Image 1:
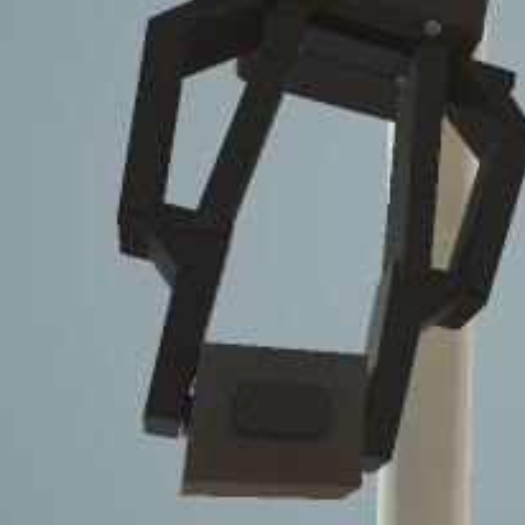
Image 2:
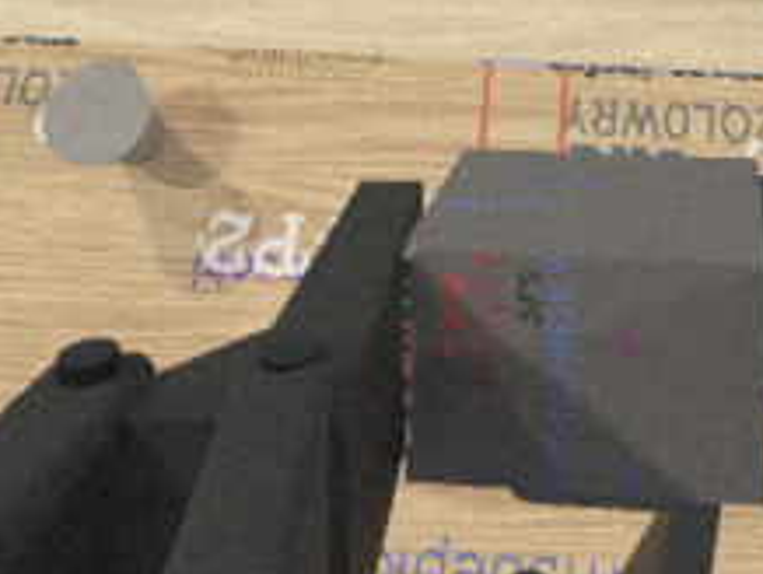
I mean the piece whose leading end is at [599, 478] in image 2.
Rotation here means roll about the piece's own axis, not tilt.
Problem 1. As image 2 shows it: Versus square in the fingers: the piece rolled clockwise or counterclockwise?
Clockwise

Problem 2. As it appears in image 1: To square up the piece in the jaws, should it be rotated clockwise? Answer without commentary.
Yes

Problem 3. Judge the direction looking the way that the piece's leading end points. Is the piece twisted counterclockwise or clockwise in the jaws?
Clockwise

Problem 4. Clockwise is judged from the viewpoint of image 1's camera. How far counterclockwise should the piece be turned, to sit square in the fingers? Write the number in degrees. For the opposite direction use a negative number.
-8
